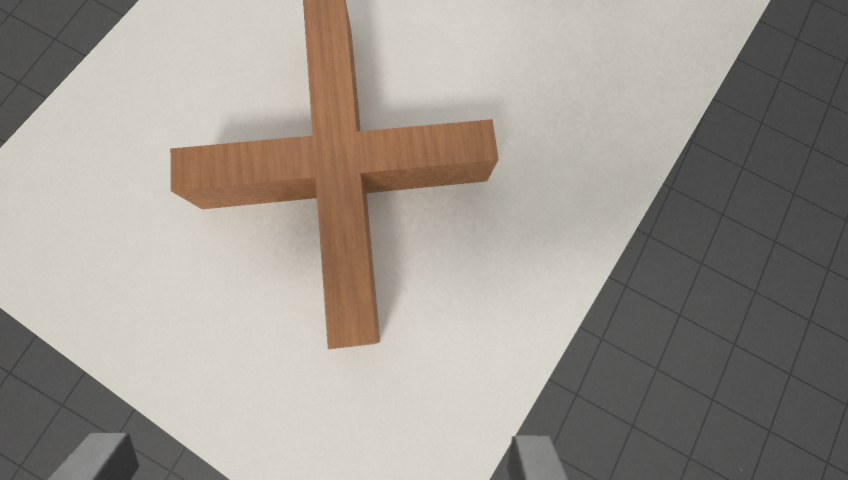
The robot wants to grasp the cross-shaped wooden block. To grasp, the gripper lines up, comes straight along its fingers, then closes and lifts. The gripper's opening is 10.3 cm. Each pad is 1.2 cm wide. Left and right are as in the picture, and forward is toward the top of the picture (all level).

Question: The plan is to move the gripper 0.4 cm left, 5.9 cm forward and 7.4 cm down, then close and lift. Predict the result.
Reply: It's held firmly, and lifts cleanly.

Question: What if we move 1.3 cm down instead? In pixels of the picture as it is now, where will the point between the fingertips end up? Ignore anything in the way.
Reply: [332, 439]

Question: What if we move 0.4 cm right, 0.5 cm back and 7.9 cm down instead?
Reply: [366, 416]

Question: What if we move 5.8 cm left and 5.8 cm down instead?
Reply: [205, 414]

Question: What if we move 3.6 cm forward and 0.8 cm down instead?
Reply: [334, 321]

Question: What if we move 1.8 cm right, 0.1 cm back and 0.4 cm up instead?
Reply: [389, 457]

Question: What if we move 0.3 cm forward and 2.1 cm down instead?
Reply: [336, 424]
